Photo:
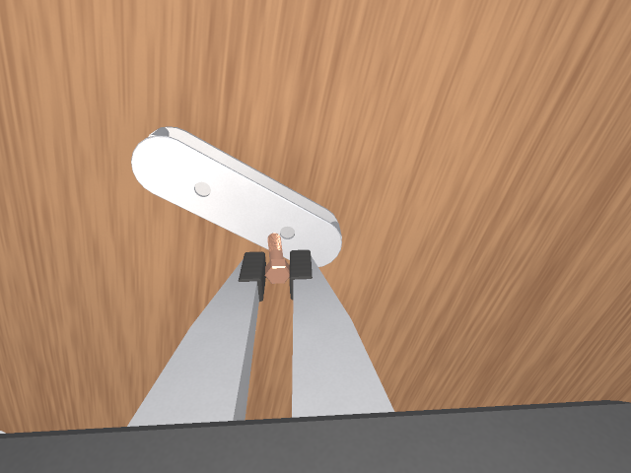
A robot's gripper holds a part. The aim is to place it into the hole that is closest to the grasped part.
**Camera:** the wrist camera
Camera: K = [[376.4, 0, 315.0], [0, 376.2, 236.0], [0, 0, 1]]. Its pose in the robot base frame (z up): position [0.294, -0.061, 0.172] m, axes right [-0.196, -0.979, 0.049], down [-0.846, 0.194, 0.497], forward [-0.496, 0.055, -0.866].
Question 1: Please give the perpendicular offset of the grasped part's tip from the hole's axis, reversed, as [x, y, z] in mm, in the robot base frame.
[-3.2, -5.3, 0.0]

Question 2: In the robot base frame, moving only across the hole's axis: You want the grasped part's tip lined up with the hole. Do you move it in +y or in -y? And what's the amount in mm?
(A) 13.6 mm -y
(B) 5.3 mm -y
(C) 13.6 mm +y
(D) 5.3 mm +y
B

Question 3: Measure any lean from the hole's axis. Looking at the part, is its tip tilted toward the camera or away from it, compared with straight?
toward

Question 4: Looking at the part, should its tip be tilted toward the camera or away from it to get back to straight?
away

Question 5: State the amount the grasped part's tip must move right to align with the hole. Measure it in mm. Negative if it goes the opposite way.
+6.0

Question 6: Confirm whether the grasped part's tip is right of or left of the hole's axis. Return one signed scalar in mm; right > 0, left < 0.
-6.0

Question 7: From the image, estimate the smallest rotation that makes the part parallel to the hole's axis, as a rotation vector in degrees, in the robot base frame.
[-5, 8, 0]

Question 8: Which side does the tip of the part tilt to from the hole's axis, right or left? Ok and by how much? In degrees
left, 7 degrees

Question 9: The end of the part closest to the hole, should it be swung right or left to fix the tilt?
It should be swung right.

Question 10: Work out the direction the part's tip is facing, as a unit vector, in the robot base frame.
[0.14, 0.08, -0.99]
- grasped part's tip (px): (274, 237)
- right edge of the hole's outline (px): (294, 233)
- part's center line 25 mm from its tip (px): (278, 275)
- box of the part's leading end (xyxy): [267, 232, 280, 242]
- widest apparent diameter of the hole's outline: 15 px
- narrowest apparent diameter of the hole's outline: 13 px
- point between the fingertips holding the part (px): (278, 261)
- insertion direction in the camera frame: [-0.05, -0.50, 0.87]
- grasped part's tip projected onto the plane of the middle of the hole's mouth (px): (274, 229)
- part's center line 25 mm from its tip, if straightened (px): (271, 269)
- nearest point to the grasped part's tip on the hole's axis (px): (287, 241)
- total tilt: 9 degrees
